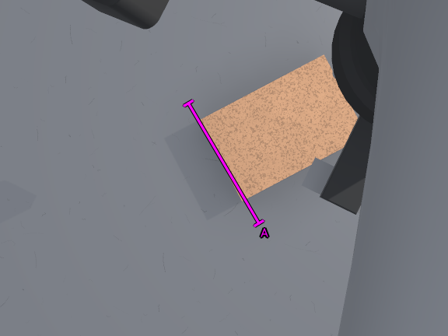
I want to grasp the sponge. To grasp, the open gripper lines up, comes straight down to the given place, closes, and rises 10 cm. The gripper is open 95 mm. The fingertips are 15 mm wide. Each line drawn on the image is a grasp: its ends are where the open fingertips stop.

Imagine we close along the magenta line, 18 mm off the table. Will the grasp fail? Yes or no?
No
